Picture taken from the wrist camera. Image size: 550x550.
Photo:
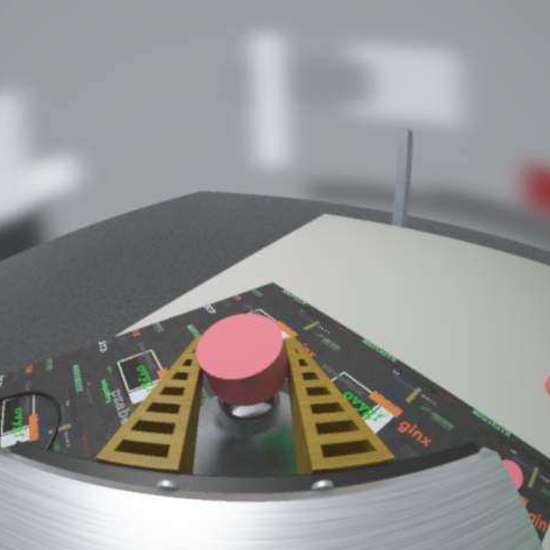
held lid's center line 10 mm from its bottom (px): (242, 356)
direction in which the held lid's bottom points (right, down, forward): [0.20, 0.80, 0.57]
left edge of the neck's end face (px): (218, 398)
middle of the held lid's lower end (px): (248, 373)
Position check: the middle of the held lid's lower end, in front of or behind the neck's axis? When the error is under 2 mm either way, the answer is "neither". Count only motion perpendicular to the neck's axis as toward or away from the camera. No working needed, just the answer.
neither
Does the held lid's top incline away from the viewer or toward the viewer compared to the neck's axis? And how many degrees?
7 deg toward
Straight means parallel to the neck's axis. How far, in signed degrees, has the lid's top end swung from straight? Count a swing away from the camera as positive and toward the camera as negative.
-7°
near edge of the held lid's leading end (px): (251, 406)
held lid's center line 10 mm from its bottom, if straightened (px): (247, 353)
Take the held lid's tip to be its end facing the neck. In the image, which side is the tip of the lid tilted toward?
Right
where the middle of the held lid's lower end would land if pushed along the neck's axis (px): (249, 395)
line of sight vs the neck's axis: 41 deg
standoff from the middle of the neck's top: 13.2 mm
